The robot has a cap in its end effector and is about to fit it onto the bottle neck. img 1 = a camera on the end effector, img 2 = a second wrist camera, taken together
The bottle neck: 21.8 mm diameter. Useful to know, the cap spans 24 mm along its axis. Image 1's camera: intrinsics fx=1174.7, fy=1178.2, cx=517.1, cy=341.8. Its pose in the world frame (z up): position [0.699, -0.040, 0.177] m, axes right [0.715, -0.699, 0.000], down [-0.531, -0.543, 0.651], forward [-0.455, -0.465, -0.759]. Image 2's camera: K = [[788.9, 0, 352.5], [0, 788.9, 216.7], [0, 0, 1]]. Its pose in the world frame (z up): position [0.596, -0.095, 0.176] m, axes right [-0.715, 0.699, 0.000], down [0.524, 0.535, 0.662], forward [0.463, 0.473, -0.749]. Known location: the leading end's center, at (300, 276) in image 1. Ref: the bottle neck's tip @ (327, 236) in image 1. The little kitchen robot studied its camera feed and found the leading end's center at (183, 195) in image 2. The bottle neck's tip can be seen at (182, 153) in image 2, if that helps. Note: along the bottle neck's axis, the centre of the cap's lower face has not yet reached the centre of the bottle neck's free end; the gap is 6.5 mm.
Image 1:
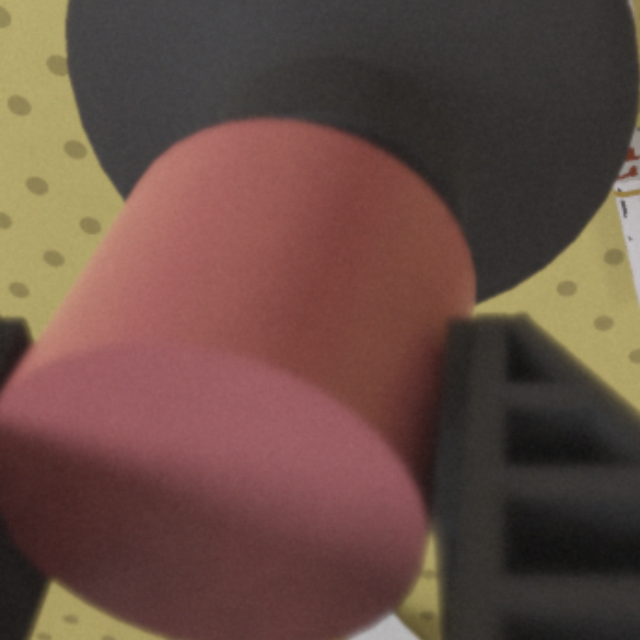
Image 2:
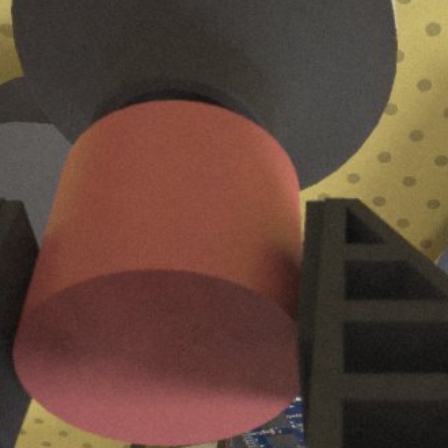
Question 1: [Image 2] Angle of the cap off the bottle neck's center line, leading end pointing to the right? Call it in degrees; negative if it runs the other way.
-5
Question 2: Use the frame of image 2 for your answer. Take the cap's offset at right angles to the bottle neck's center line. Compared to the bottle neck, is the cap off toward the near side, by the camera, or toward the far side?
Toward the far side, 1 mm.
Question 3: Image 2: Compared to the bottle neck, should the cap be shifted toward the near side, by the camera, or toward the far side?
Toward the near side, 1 mm.
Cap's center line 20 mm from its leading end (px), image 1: (225, 467)
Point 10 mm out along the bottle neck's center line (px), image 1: (310, 317)
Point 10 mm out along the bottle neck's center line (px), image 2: (167, 208)
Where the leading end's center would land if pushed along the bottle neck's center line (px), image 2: (192, 160)
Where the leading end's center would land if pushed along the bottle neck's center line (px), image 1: (312, 226)
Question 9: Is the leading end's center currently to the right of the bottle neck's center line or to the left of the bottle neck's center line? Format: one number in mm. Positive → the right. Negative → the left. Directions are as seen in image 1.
-1
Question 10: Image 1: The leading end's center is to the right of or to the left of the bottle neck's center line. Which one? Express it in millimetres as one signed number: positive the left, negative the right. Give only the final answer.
1
